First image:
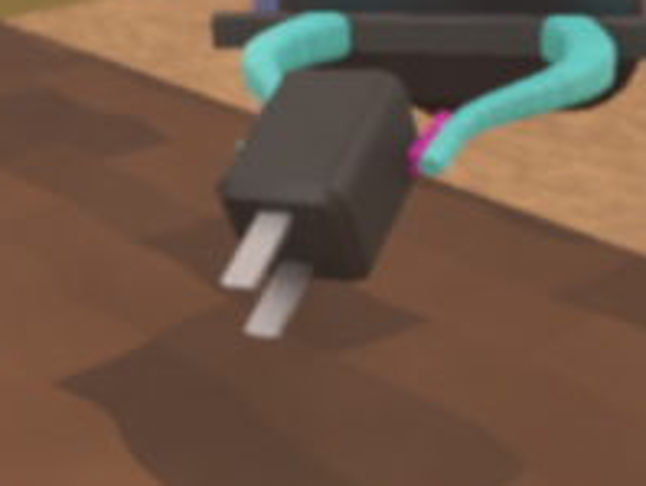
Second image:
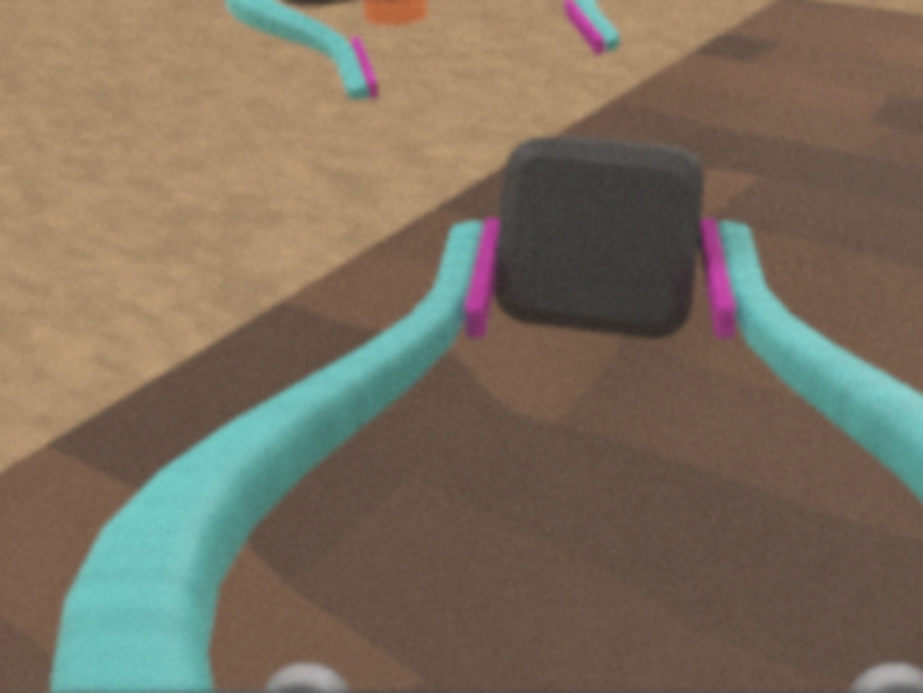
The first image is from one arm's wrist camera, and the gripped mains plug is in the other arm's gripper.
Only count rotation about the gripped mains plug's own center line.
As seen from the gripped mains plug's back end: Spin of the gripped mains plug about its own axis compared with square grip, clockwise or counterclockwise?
clockwise
